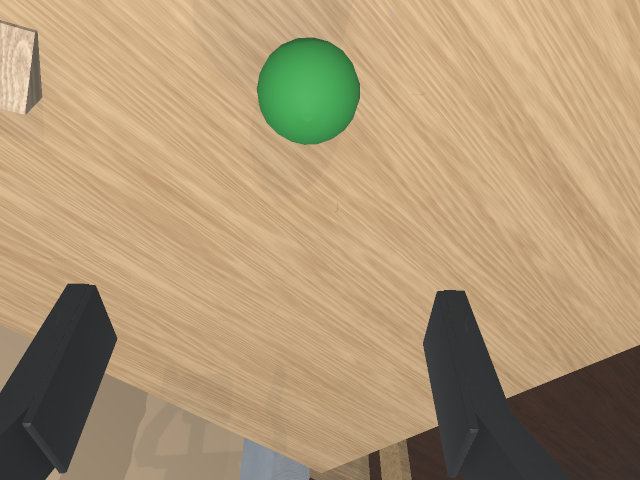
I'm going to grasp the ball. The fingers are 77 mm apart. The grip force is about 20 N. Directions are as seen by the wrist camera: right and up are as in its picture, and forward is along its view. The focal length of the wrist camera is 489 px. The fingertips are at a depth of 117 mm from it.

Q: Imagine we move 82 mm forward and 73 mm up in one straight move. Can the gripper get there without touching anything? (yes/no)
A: yes
